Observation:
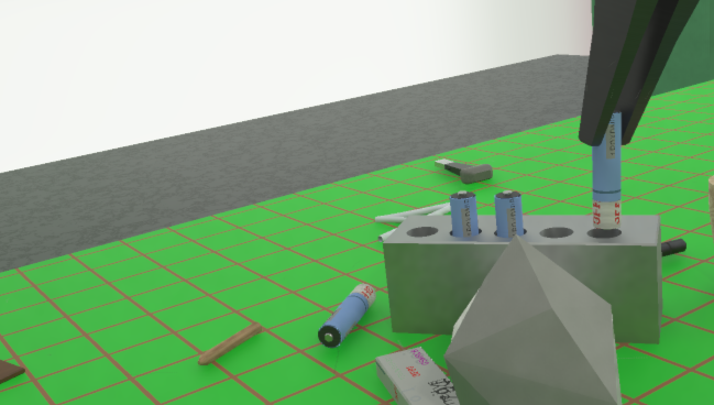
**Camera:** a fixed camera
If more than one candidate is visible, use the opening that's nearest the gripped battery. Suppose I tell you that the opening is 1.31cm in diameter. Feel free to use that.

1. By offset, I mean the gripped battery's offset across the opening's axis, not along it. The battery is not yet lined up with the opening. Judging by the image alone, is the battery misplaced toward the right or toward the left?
Toward the right

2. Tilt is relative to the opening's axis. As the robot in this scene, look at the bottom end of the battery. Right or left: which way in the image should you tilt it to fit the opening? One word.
right
